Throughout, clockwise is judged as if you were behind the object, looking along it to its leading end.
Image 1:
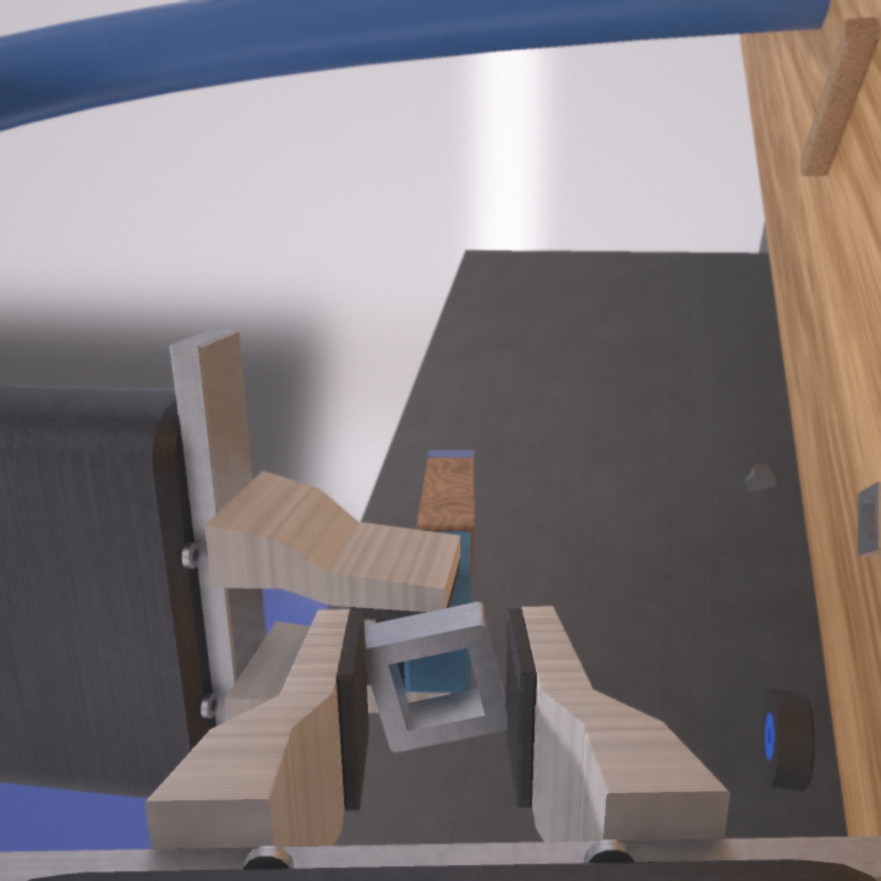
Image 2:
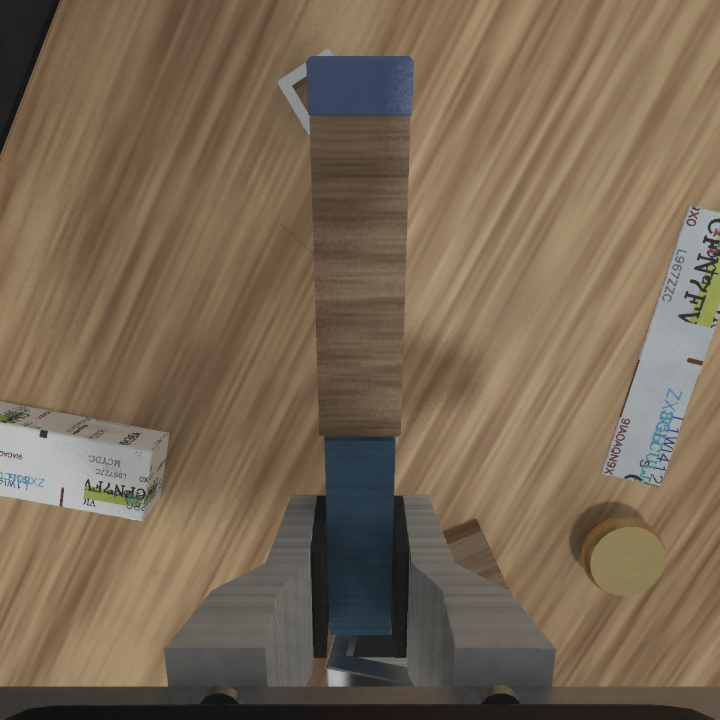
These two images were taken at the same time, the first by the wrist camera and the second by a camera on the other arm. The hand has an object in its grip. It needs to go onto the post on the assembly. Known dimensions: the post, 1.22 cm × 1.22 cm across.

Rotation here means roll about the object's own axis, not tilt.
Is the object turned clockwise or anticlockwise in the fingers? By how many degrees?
12° anticlockwise
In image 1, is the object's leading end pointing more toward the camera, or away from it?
Away
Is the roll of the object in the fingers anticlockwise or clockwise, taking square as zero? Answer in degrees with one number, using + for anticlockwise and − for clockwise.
12
